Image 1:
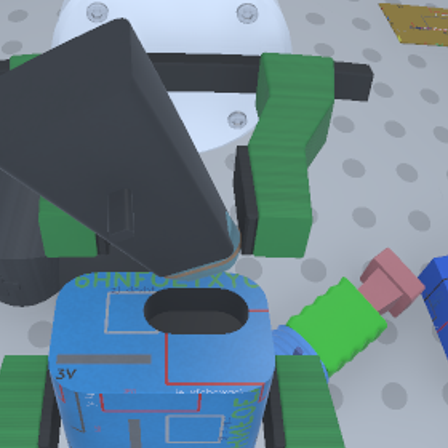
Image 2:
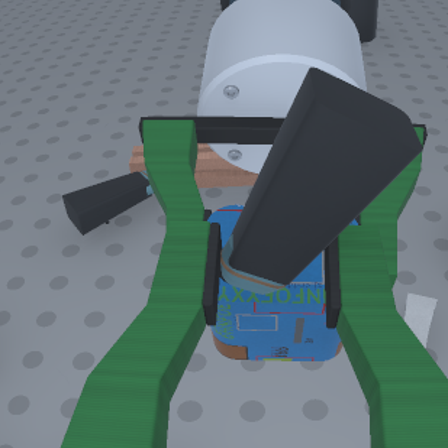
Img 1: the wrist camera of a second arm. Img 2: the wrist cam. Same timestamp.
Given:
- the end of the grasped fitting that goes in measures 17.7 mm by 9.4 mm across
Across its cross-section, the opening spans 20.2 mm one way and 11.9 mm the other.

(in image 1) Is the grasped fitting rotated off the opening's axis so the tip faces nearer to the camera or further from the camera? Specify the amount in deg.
18 degrees further
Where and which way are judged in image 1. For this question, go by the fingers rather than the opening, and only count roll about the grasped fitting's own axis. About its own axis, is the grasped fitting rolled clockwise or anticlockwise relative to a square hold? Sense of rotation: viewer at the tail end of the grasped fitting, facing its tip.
Anticlockwise
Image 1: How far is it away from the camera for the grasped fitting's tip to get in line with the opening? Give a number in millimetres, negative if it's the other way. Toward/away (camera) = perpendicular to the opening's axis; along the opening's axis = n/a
-7.5
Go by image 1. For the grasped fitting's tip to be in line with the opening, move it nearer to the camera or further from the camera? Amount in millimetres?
7.5 mm nearer
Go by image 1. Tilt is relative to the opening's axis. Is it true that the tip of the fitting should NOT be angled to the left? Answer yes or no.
no
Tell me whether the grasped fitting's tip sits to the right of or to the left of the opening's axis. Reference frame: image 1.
Right
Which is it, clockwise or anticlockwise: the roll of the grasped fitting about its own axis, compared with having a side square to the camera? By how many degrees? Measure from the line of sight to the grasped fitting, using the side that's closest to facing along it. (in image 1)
28 degrees clockwise
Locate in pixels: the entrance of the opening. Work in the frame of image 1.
[196, 310]
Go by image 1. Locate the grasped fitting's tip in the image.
[206, 261]
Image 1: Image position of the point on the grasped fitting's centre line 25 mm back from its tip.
[145, 190]
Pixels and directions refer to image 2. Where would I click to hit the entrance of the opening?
[256, 265]
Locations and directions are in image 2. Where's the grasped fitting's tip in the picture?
[246, 279]
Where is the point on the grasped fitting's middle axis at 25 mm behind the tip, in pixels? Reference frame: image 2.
[297, 206]
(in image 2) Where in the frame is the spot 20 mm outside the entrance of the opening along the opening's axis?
[255, 220]
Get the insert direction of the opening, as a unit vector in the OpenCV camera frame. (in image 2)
[-0.03, 0.51, 0.86]
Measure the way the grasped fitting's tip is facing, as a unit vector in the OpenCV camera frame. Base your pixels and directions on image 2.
[-0.47, 0.64, 0.61]
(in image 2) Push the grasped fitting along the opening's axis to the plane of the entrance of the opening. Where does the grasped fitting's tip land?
[247, 291]
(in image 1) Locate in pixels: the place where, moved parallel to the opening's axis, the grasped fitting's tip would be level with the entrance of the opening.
[204, 282]
